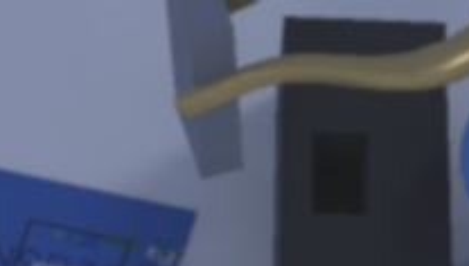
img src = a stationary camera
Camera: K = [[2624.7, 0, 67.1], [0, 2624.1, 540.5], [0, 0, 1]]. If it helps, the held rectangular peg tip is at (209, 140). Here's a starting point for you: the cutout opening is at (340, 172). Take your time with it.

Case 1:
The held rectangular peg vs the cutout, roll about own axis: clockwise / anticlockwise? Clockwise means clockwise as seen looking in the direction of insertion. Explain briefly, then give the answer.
Across its lower end, its midline runs from (191, 144) to (227, 135)
Matched to the cutout, that would run from (191, 140) to (228, 139)
So it's rolled about 17° anticlockwise
Answer: anticlockwise

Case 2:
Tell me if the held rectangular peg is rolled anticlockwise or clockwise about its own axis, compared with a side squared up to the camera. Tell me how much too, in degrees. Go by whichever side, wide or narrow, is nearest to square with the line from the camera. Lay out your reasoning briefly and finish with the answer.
Across its lower end, its midline runs from (191, 144) to (227, 135)
Square to the camera, that would run from (191, 141) to (228, 138)
So it's rolled about 12° anticlockwise
Answer: 12 degrees anticlockwise

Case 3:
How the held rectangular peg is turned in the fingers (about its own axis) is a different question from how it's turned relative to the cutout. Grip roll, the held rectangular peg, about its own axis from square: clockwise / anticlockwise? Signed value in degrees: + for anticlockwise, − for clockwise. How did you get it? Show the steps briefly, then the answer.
Across its lower end, its midline runs from (191, 144) to (227, 135)
Square in the fingers, that would run from (191, 140) to (228, 139)
So it's rolled about 17° anticlockwise
Answer: 17

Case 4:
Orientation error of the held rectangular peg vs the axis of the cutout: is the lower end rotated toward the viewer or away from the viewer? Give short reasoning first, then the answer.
Lower end at (209, 140)
30 mm back along its center line: (202, 55)
If it were straight, that would be at (215, 49)
The difference has a component of 6.2 px toward the viewer
At about 3.51 px/mm, that's 6.2 / 3.51 = 1.8 mm
Its upper end leans asin(1.8 / 30) = 3° that way, so its lower end points away from the viewer
Answer: away
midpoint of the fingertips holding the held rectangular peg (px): (180, 65)
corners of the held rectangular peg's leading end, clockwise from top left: (180, 111), (215, 102), (239, 168), (203, 178)
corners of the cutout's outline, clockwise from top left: (312, 131), (367, 133), (368, 215), (312, 213)
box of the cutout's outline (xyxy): [312, 131, 368, 215]
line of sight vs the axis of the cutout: 40 degrees
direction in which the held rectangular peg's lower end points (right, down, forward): [0.10, 0.48, 0.87]
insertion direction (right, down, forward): [0.00, 0.52, 0.85]
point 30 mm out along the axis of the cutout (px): (351, 84)
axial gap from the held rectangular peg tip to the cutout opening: 9.8 mm
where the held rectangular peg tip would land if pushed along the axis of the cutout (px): (207, 168)
